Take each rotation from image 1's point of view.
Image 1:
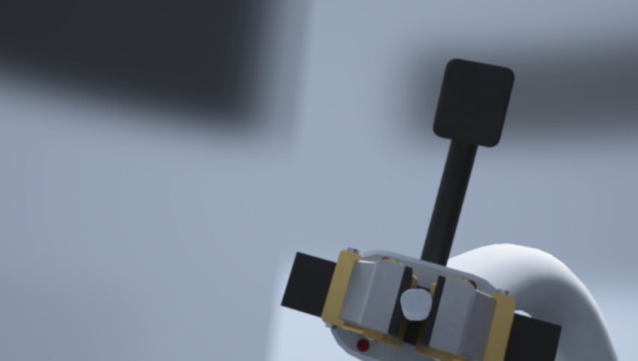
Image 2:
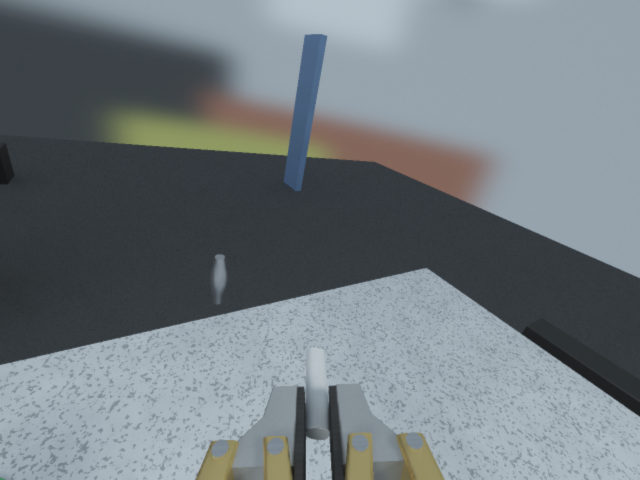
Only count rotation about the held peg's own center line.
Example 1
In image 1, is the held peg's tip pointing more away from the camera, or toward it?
toward
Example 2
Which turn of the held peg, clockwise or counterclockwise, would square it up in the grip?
clockwise
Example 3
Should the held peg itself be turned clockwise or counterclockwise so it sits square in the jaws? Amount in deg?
clockwise, 18.6°
